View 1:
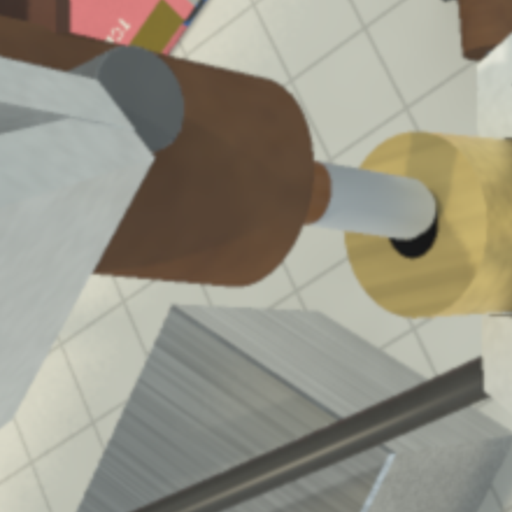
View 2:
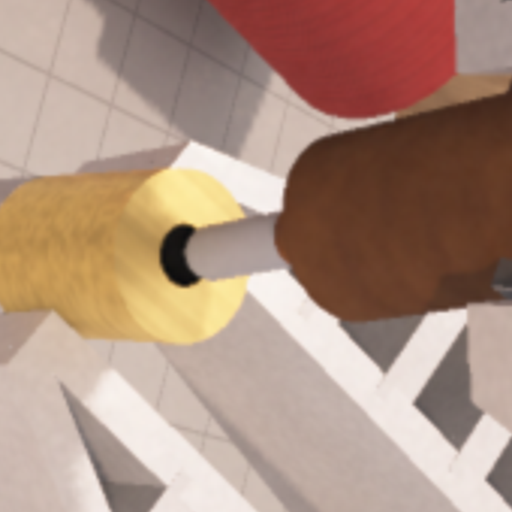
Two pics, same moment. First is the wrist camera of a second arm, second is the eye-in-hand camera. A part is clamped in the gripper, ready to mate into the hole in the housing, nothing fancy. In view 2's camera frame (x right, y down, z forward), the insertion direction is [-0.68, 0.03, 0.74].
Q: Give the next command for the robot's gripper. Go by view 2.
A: Tilt the part's rear end 7° down in the image, pivoting on its tip. Move the part 1.1 mm closer to the camera. Then slide it straight in.
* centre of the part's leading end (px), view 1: (418, 210)
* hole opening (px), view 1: (412, 224)
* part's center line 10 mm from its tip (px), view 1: (290, 189)
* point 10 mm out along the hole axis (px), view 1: (292, 223)
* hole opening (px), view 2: (184, 255)
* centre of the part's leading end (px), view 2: (201, 254)
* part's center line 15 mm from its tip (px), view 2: (371, 223)
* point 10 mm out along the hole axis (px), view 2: (291, 254)
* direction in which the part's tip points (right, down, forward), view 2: [-0.69, 0.14, 0.71]
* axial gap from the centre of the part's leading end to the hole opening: 0.3 mm
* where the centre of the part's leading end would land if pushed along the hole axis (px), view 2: (198, 254)
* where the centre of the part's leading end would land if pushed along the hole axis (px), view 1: (422, 210)
